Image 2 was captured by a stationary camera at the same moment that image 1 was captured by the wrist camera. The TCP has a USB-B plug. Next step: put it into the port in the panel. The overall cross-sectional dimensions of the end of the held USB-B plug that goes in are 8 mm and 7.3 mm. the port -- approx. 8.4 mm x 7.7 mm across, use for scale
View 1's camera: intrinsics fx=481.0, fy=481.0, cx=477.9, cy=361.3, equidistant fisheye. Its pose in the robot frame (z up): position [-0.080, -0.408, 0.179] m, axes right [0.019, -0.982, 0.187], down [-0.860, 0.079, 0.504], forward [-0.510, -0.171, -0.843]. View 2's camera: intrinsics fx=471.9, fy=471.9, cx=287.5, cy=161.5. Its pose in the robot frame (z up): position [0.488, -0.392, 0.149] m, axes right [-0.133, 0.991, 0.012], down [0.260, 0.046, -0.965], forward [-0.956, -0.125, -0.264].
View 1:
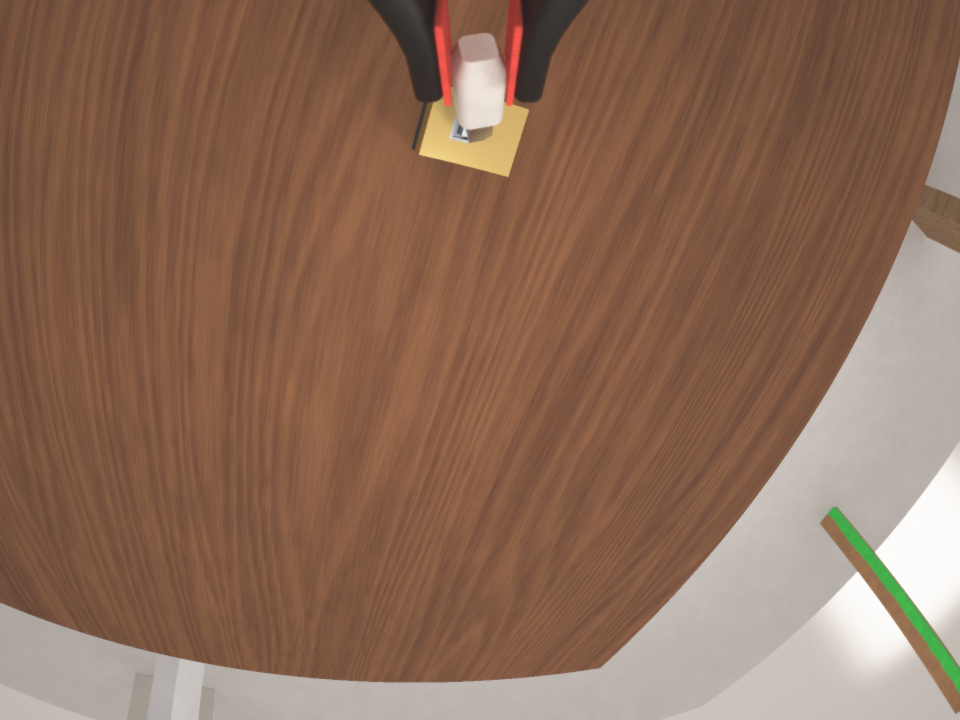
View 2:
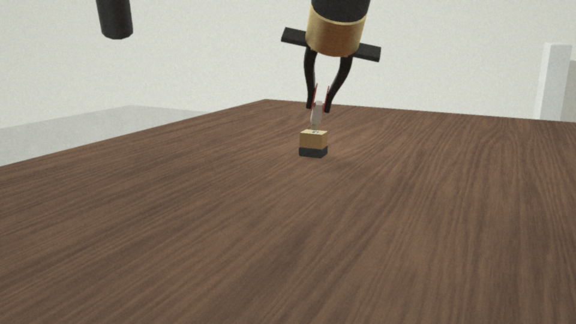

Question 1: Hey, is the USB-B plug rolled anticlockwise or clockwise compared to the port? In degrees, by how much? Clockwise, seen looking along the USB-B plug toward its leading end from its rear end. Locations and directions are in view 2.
anticlockwise, 25°

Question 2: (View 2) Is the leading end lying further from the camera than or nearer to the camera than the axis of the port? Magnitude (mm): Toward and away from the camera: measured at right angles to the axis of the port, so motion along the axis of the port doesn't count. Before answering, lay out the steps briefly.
Leading end at [313, 128], port at [315, 132]
Gap along the axis ≈ 4.6 mm
Pushed straight in, it lands at [313, 132]
Its miss has a component of 0.1 px further from the camera
Scale that way ≈ 0.16 px/mm
Offset = 0.1 / 0.16 = 0.6 mm
Answer: further, 0.6 mm

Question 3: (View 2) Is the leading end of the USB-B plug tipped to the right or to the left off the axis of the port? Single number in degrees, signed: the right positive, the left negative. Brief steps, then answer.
Leading end at [313, 128]
30 mm back along its center line: [317, 110]
If it were straight, that would be at [314, 104]
The difference has a component of 3.3 px to the right
At about 0.83 px/mm, that's 3.3 / 0.83 = 4.0 mm
Its rear end leans asin(4.0 / 30) = 8° that way, so its leading end points to the left
Answer: -8

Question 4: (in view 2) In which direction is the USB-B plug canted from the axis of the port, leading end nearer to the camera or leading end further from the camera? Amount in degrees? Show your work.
If it were straight, the USB-B plug would be seen about 79° from end-on
It's seen about 48° from end-on
Its rear end leans 79 - 48 = 31° nearer to the camera, so its leading end points further from the camera
Answer: further, 31°
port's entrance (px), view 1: [468, 126]
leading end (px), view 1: [478, 129]
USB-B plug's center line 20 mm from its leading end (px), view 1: [478, 95]
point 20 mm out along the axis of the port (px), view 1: [481, 130]
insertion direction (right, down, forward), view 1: [-0.19, -0.50, 0.84]
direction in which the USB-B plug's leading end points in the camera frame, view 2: [-0.11, 0.67, 0.73]
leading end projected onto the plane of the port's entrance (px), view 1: [475, 129]

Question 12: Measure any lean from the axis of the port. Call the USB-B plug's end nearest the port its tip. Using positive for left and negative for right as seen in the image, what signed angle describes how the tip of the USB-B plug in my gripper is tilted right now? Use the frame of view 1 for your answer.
-9°

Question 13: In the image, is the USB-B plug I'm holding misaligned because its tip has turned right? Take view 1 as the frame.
Yes
